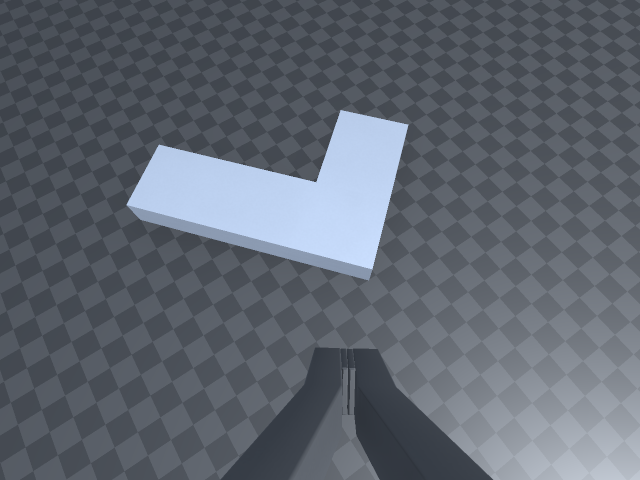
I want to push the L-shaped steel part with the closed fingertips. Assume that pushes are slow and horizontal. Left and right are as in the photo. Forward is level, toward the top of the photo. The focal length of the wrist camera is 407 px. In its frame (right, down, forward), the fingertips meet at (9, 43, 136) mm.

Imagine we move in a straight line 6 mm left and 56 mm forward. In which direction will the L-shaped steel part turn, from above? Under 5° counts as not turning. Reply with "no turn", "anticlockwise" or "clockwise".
anticlockwise
